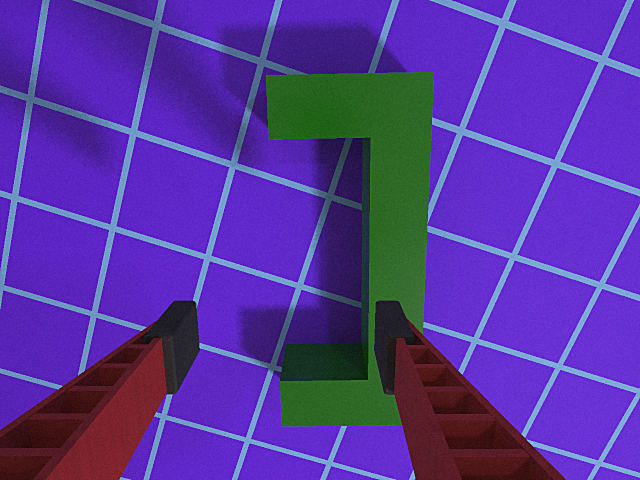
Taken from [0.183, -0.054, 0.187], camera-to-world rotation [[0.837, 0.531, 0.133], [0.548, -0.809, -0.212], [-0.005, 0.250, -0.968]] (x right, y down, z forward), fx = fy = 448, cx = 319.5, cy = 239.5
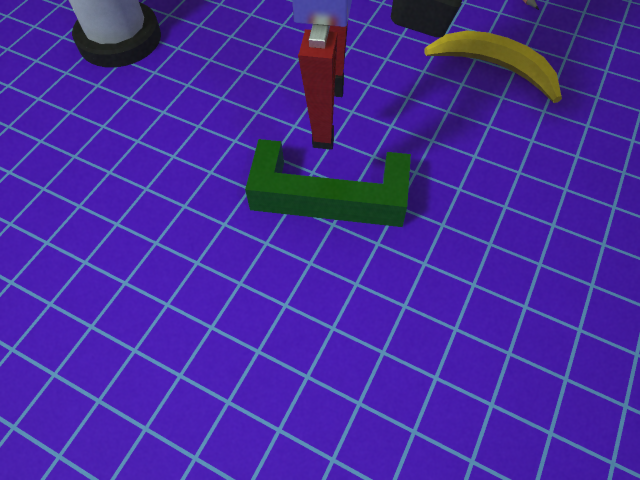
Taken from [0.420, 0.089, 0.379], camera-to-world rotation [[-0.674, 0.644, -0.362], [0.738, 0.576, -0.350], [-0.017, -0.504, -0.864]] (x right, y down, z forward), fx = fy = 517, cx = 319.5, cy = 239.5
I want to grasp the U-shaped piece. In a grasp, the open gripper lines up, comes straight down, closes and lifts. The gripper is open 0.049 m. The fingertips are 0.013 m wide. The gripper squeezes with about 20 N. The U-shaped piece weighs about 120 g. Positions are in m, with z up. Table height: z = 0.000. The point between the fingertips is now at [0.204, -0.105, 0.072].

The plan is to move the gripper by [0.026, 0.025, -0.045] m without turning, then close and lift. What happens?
It's held firmly, and lifts cleanly.

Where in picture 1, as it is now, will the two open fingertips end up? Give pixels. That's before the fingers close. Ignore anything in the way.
[326, 256] and [458, 256]

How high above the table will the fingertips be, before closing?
0.027 m

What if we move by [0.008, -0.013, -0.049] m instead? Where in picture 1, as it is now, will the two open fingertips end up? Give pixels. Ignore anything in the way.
[233, 307] and [357, 307]

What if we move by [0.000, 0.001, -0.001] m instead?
[201, 321] and [377, 321]
